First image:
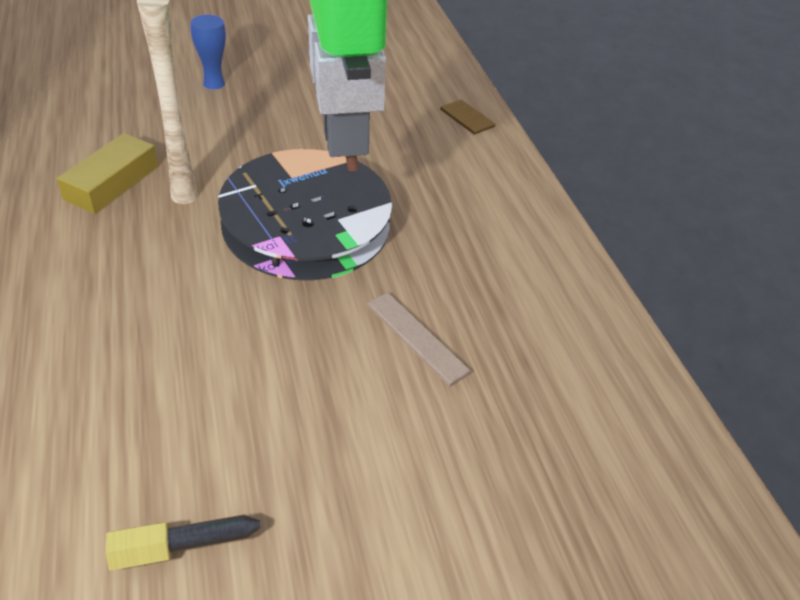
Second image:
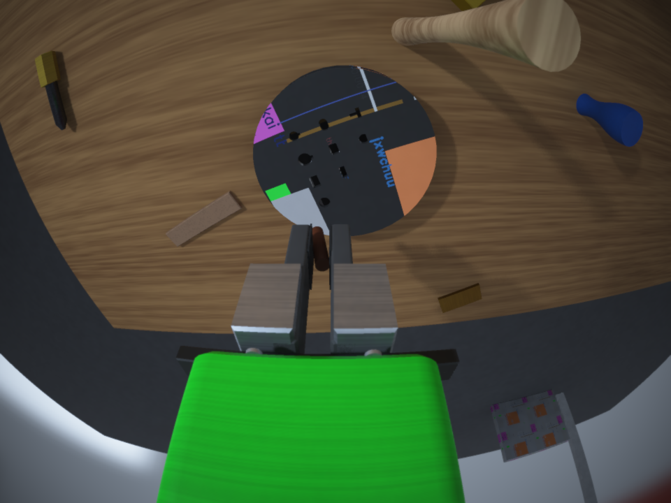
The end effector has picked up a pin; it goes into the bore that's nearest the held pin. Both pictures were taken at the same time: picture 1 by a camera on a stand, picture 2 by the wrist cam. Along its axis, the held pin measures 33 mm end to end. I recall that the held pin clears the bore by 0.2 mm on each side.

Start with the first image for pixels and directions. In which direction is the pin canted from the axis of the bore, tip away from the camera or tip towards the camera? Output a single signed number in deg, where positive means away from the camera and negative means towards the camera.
-5.3

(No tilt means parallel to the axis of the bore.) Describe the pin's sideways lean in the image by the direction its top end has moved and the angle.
Left, 10.8°

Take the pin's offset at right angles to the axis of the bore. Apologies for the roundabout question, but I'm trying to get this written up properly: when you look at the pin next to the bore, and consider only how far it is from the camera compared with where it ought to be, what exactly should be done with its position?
Move it farther from the camera

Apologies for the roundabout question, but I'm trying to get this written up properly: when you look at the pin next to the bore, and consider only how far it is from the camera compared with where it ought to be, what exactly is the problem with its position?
It's too close to the camera

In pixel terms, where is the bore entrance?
(352, 209)

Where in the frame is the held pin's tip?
(353, 168)

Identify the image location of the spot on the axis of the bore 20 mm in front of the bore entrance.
(353, 183)

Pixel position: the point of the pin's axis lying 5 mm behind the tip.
(351, 160)

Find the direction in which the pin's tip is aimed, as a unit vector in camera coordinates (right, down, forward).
[0.11, 0.75, 0.65]

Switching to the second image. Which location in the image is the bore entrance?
(324, 202)

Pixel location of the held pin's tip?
(316, 232)

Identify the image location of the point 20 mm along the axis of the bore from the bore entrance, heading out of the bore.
(323, 220)

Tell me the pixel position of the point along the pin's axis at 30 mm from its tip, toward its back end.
(322, 261)

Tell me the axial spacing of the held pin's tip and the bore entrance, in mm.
33.5 mm

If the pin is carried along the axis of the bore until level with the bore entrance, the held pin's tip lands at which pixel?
(319, 200)

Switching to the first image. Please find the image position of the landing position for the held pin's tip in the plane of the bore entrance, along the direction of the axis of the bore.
(351, 212)

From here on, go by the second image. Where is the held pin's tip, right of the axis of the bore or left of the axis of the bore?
Left

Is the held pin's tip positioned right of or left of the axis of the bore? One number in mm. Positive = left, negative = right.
+3.3
